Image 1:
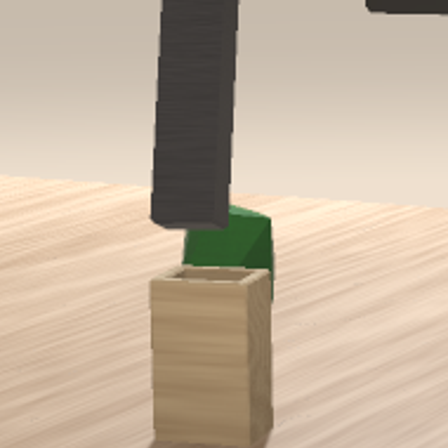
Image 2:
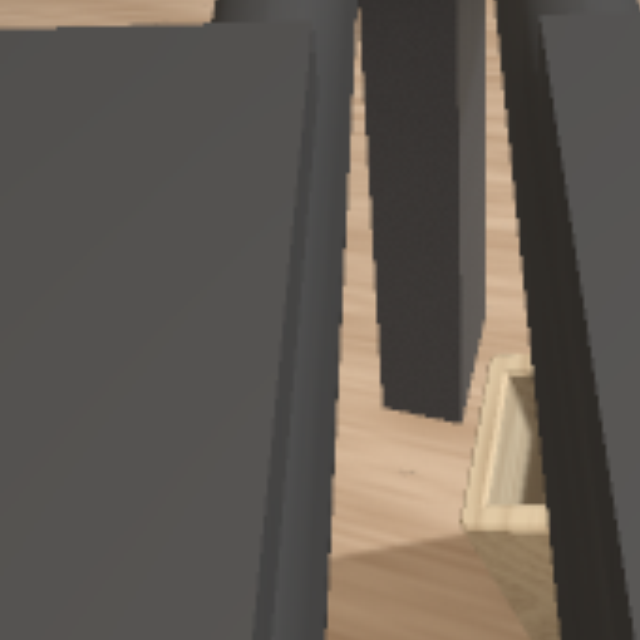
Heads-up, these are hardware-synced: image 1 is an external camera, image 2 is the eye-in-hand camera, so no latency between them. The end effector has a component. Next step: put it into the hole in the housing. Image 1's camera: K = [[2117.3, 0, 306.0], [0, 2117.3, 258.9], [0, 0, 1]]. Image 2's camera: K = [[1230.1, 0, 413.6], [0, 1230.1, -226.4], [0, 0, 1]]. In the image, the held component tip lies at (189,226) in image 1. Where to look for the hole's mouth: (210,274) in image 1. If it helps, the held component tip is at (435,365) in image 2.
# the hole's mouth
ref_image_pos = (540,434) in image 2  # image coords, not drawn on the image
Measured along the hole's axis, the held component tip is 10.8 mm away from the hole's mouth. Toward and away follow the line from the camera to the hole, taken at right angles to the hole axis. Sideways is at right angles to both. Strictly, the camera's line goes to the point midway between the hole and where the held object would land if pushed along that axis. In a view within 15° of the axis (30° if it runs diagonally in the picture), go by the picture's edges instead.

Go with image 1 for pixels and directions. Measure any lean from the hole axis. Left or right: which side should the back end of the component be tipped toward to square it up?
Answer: Left
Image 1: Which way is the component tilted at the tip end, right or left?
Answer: Left
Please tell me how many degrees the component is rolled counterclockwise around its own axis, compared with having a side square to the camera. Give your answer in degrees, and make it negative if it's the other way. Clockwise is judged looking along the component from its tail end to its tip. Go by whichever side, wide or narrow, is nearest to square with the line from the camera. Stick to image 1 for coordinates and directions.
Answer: -21.2
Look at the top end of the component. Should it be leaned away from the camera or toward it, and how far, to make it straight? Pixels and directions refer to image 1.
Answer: Toward the camera, 19.9 degrees
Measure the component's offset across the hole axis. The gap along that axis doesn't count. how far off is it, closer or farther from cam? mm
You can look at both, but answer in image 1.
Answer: closer, 7 mm
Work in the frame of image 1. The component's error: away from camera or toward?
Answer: Toward the camera.
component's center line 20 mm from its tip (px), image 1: (194,124)
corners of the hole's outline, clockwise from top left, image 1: (166,277), (184,267), (254,271), (237,280)
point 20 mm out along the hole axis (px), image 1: (207,172)
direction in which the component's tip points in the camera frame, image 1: [-0.04, 0.99, -0.16]
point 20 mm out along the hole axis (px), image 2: (476,314)
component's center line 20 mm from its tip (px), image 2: (432,235)
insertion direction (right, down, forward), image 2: [0.37, 0.83, 0.42]
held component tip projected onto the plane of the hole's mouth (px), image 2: (471,426)
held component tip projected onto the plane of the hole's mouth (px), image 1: (190,282)
